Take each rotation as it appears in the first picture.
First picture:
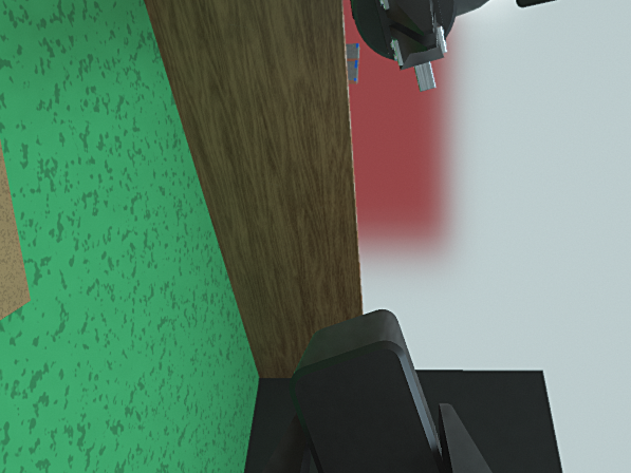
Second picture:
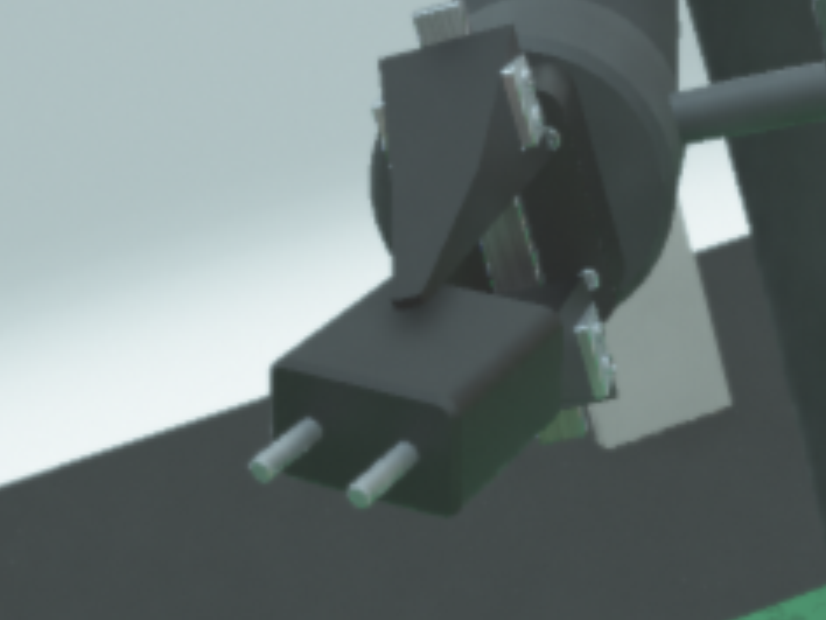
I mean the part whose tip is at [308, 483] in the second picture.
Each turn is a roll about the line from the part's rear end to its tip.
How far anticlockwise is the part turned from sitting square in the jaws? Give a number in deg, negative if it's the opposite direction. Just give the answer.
18.7

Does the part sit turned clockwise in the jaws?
no

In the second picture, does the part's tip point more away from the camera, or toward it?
toward
